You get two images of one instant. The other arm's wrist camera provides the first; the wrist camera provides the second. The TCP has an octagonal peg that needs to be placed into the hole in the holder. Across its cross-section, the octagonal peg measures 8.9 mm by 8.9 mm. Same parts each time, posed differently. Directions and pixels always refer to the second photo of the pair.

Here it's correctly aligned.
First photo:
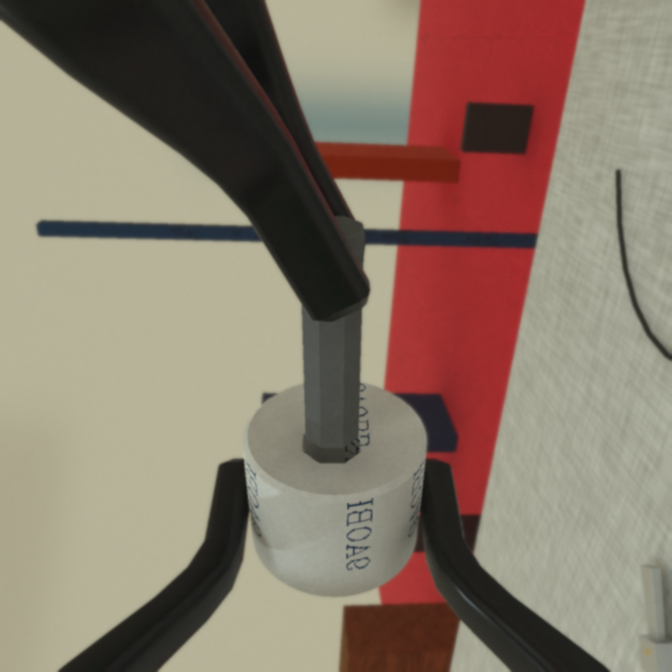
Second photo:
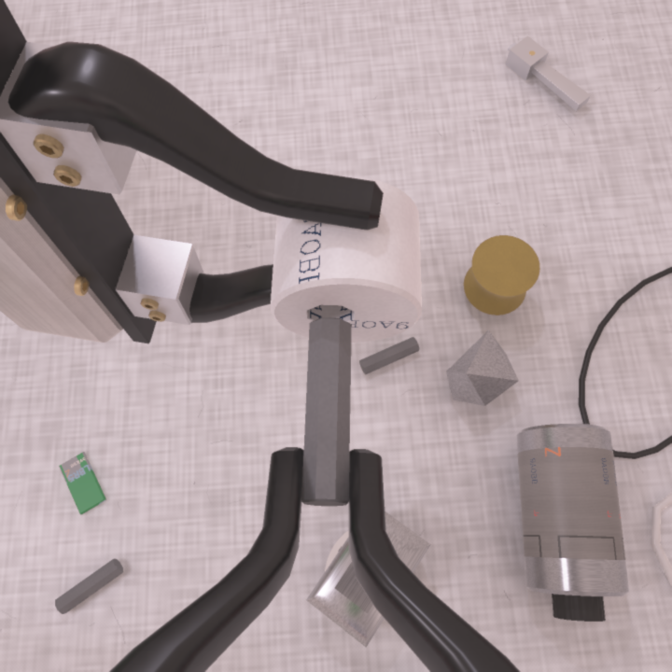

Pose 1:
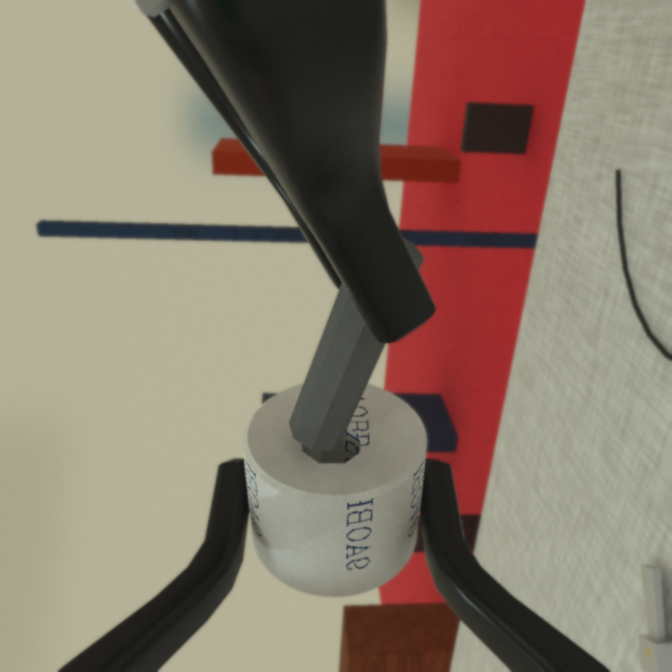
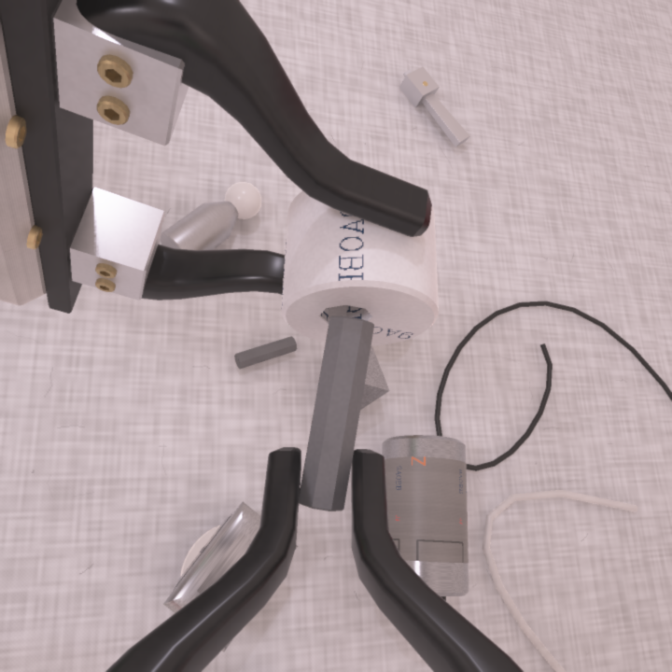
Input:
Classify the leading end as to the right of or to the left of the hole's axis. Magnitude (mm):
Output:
right, 1 mm
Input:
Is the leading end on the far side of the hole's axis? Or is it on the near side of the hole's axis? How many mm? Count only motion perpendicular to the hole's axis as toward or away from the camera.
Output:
near side, 3 mm

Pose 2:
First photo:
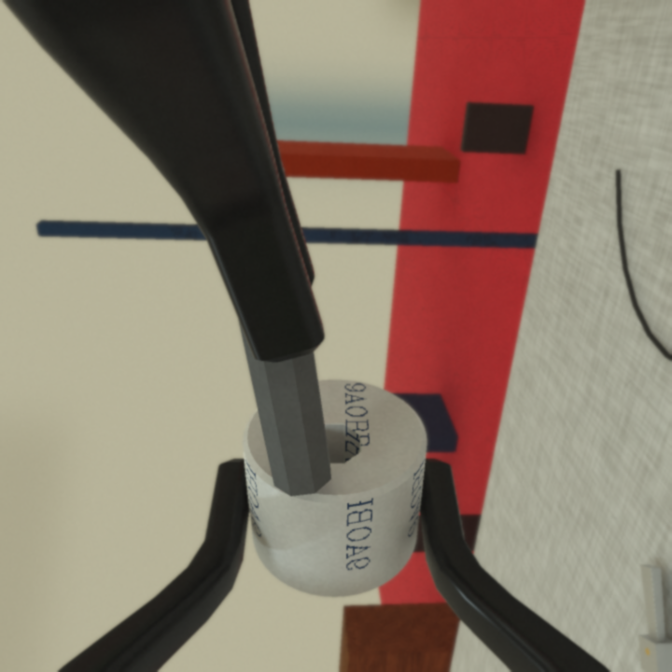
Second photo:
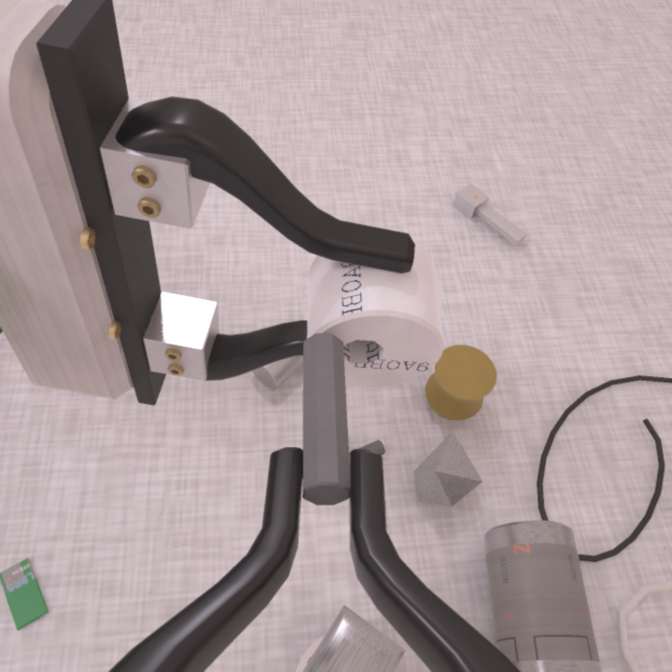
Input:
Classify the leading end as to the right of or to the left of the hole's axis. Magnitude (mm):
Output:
left, 9 mm
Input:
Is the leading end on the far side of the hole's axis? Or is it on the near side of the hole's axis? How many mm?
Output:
near side, 6 mm

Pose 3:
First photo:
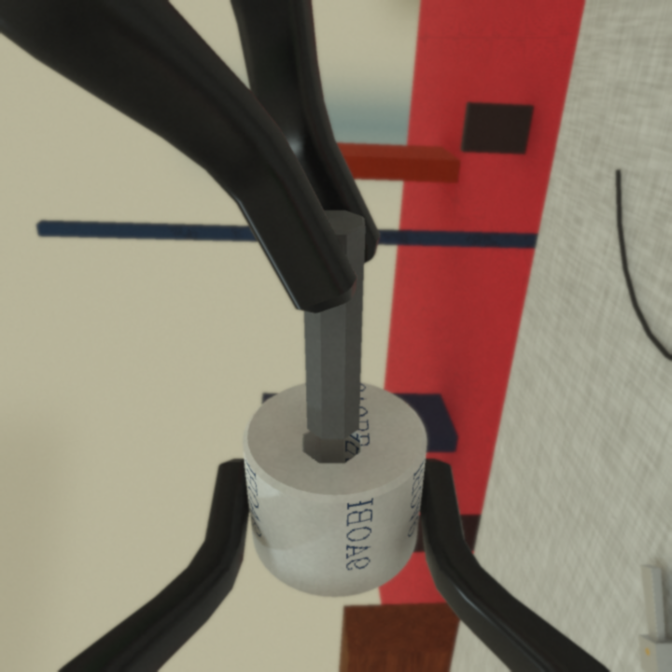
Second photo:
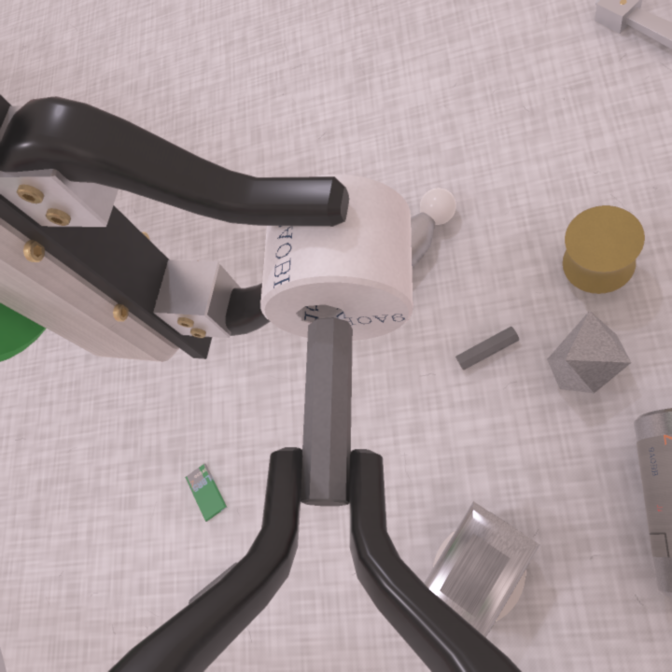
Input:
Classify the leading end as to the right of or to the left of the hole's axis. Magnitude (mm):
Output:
right, 2 mm
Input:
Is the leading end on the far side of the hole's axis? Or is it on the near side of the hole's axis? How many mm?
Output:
0 mm
